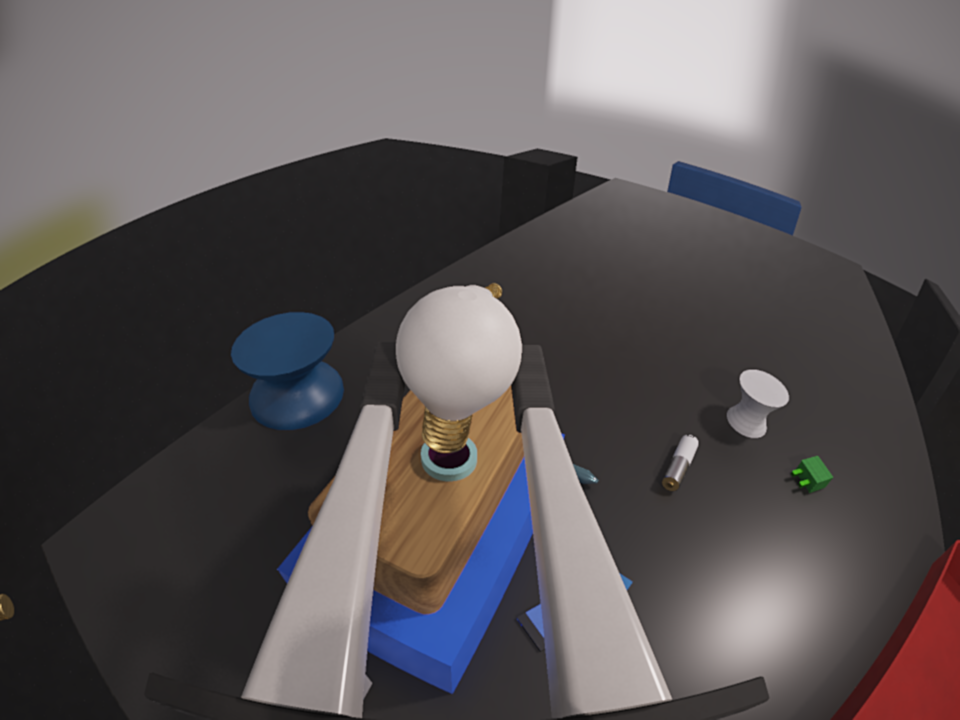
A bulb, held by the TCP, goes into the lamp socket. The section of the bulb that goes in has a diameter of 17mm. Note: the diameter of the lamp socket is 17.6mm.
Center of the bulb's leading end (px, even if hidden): [444, 436]
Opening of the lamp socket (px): [449, 452]
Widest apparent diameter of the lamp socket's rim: 42 px
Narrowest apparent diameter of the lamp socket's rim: 32 px
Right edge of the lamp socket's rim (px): [470, 452]
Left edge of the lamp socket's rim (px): [428, 452]
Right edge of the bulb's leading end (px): [465, 438]
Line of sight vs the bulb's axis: 43.1°
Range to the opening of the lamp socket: 19.1 cm

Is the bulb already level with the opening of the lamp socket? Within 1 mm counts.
No
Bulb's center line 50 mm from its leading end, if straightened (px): [443, 318]
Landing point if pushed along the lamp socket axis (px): [445, 476]

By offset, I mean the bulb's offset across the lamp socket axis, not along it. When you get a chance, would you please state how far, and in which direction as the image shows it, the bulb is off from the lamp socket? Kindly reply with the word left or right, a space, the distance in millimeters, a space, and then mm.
left 1.7 mm

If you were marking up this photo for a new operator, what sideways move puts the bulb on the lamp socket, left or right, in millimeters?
Right, 1.7 mm

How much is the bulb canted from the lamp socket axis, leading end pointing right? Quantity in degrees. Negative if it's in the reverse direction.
-6.6

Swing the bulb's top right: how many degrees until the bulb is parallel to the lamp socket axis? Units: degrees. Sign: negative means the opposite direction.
-6.6

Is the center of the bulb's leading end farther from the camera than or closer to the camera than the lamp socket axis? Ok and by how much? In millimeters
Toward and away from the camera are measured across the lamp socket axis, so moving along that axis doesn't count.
Closer, 12.3 mm

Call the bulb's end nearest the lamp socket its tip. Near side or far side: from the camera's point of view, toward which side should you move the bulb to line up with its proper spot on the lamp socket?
Far side
